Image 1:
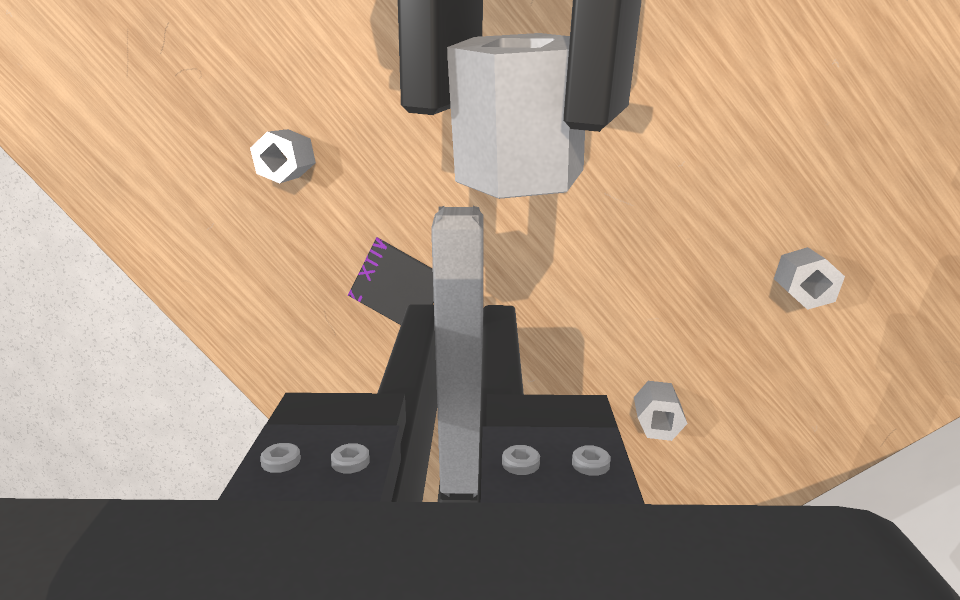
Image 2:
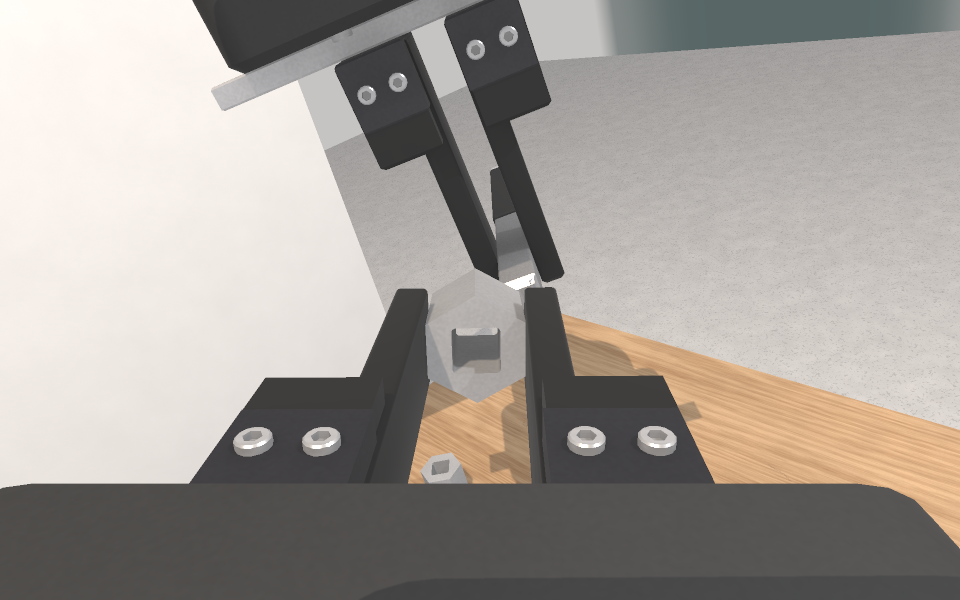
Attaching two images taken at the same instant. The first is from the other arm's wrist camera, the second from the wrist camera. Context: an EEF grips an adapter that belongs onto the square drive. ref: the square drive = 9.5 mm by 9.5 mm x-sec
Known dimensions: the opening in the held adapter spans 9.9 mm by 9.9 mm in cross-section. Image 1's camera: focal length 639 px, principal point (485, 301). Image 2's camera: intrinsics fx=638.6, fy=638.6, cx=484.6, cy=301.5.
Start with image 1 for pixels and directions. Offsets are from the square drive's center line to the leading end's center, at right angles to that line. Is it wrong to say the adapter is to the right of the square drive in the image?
No

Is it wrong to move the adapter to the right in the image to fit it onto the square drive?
Yes

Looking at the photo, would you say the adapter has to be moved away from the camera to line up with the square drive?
Yes

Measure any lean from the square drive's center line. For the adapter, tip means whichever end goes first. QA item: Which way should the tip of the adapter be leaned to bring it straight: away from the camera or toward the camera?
The tip should be leaned 4° toward the camera.

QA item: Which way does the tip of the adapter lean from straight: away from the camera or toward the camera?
The tip leans 4° away from the camera.

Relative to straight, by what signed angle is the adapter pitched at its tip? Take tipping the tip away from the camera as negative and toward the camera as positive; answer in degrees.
-4°

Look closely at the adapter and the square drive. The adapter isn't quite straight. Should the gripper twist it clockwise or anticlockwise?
anticlockwise

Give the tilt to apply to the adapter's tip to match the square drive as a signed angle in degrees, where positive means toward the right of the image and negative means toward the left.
-2°

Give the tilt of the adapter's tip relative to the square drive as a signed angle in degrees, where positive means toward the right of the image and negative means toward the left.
+2°
